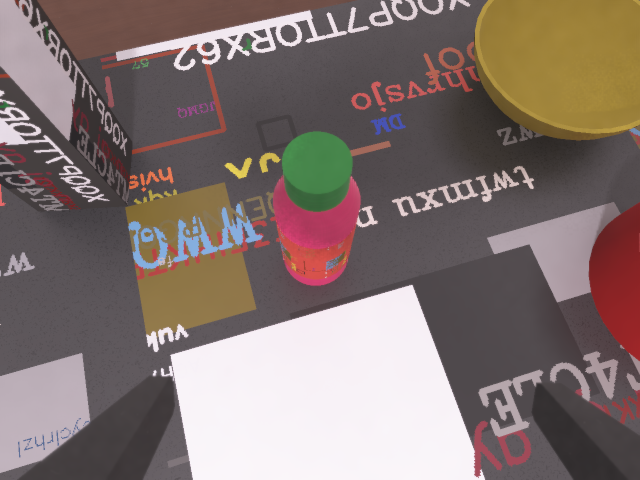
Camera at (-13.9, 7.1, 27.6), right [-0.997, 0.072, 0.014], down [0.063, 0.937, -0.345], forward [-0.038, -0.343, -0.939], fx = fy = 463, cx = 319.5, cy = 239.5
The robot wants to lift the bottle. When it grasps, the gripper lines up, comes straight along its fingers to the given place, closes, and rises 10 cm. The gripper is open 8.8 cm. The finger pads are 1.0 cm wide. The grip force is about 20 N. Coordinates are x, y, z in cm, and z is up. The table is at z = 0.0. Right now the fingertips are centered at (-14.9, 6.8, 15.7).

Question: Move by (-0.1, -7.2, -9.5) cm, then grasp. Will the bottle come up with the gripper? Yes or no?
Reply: No

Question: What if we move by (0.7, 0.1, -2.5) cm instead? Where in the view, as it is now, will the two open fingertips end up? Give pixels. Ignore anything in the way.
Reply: (174, 398) and (474, 403)

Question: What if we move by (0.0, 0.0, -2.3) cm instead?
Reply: (196, 394) and (498, 399)

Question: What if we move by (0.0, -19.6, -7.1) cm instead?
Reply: (224, 9) and (389, 13)

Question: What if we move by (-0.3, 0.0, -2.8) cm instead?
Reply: (211, 393) and (503, 399)

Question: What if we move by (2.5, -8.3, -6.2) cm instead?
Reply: (161, 198) and (367, 203)

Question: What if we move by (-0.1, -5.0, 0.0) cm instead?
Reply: (182, 202) and (495, 209)

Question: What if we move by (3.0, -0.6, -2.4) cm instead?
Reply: (95, 380) and (394, 385)
